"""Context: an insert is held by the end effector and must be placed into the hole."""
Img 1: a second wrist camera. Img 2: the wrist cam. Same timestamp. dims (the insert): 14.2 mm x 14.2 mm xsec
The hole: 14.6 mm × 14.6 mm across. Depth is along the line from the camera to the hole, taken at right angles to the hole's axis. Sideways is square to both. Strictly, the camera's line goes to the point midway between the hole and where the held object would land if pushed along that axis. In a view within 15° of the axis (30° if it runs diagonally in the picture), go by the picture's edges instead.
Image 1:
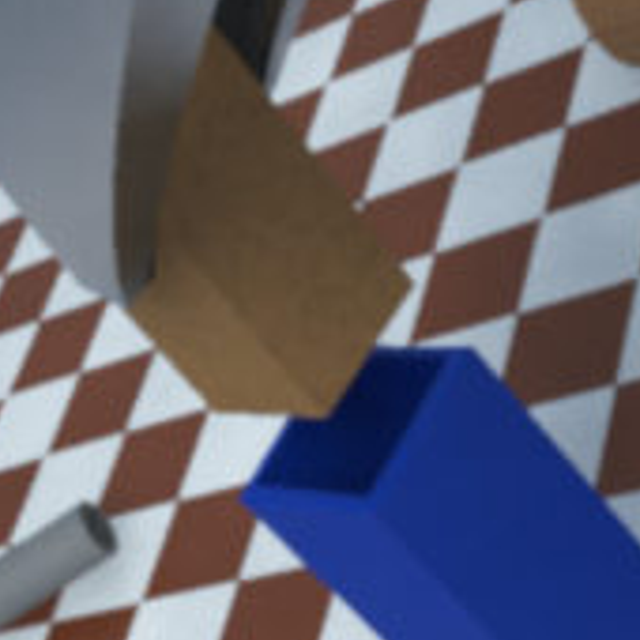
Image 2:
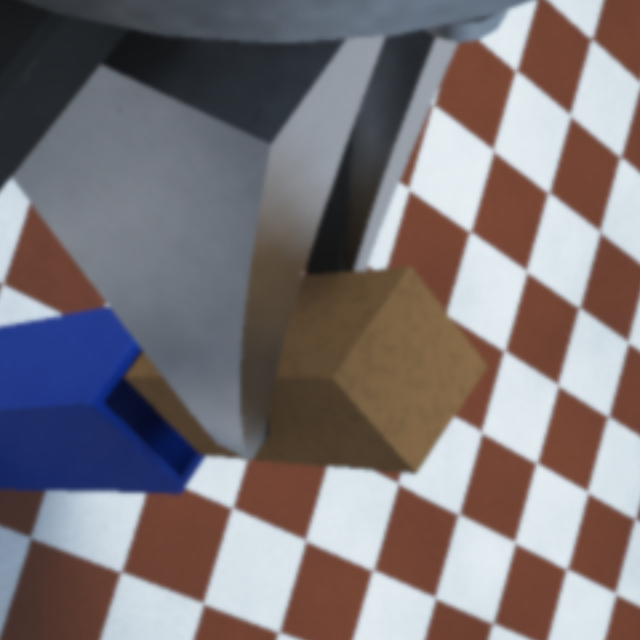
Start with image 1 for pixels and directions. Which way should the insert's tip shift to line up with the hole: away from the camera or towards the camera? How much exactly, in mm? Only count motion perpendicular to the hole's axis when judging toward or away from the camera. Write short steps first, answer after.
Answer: Image 1: tip at [313, 350], hole at [349, 422]
Image 2: tip at [197, 372], hole at [173, 396]
Let g be the gap along the axis, d the offset away from image 1's camera, and s the offset to the right in image 1
s ≈ 1.9 mm
In image 1 it looks 6.4 mm out along the axis: 0.84 g + 0.55 d = 6.4
In image 2 it looks -2.7 mm across the axis (down is positive): 0.96 d + 0.3 s = -2.7
Solving: g = 9.8 mm, d = -3.4 mm
Final answer: 3.4 mm away

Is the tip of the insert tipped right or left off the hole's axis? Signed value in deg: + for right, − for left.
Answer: -2

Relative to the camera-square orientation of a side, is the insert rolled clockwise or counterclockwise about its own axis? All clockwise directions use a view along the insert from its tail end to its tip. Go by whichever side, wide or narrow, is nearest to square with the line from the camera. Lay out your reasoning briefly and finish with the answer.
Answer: Across its tip, its midline runs from [268, 415] to [357, 286]
Square to the camera, that would run from [247, 406] to [380, 293]
So it's rolled about 30° counterclockwise
Final answer: counterclockwise

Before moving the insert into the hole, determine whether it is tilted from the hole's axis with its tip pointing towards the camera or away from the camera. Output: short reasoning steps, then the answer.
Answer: If it were straight, the insert would be seen about 59° from end-on
It's seen about 61° from end-on
Its tail end leans 61 - 59 = 2° away from the camera, so its tip points towards the camera
Final answer: towards
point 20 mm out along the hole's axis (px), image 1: [208, 271]
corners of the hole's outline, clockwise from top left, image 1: [333, 355], [449, 356], [367, 495], [254, 485]
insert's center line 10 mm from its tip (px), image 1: [242, 265]
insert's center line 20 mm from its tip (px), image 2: [296, 371]
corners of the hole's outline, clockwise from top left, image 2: [166, 313], [239, 391], [181, 478], [103, 402]
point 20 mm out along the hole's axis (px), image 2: [268, 389]
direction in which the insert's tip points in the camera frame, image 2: [-0.60, -0.13, 0.79]
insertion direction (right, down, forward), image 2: [-0.62, -0.08, 0.78]
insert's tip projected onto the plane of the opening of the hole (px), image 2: [153, 376]
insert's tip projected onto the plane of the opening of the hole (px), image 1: [381, 423]

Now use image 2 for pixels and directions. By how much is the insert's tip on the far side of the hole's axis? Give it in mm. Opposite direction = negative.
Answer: -2.8

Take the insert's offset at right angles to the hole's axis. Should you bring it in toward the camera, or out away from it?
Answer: Out away from it
